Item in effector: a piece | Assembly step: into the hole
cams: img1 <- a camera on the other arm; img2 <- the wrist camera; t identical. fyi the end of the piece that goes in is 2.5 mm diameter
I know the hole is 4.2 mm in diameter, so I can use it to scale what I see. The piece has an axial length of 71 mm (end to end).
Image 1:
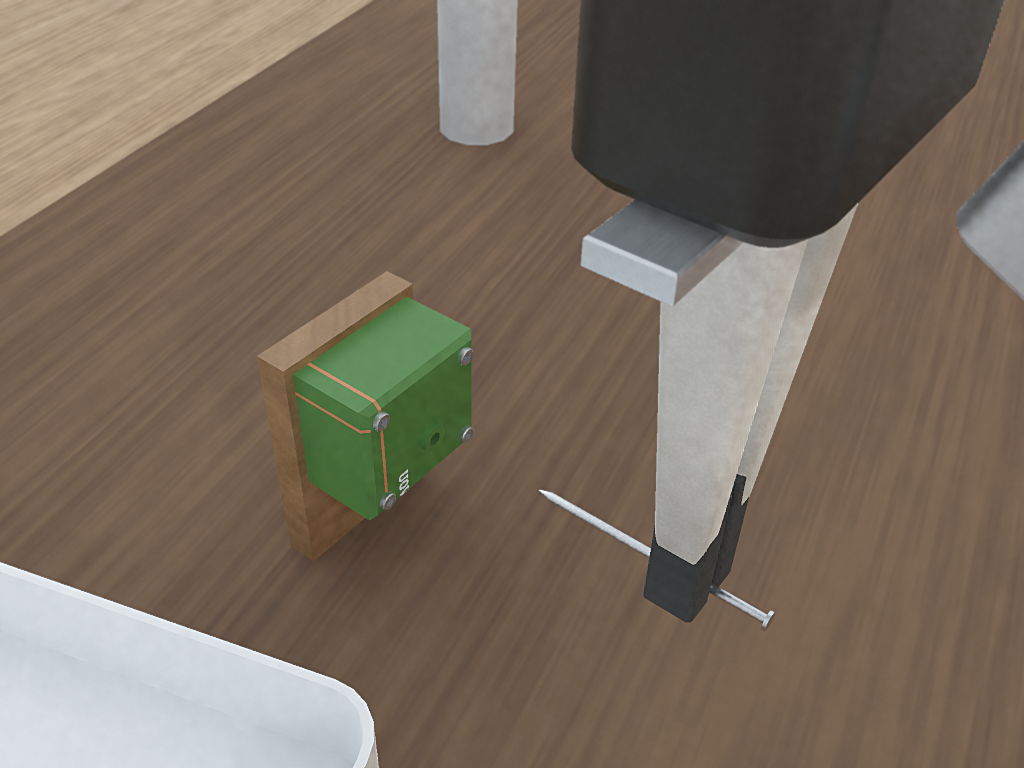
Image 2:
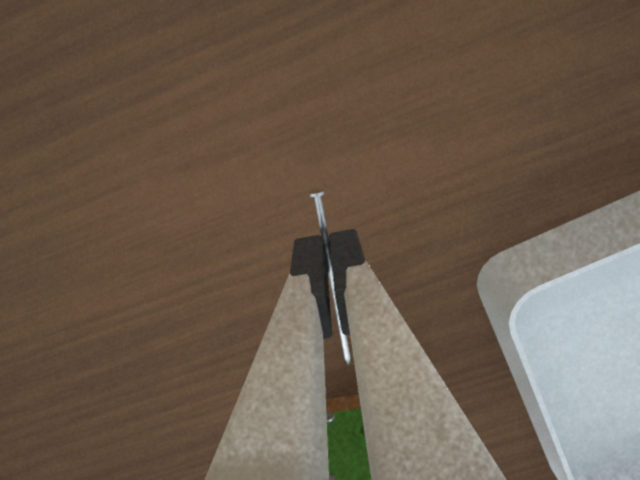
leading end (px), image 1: (539,490)
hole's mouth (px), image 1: (435,438)
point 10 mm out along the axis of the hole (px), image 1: (461,454)
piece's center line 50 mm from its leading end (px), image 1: (697,580)
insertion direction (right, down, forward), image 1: [-0.79, -0.42, 0.44]
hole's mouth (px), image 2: (364,430)
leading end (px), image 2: (348,364)
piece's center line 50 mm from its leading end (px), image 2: (327,249)
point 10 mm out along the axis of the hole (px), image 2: (361,412)
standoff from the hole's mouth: 36.8 mm
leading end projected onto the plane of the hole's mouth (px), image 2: (361,433)
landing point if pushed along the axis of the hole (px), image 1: (438,432)
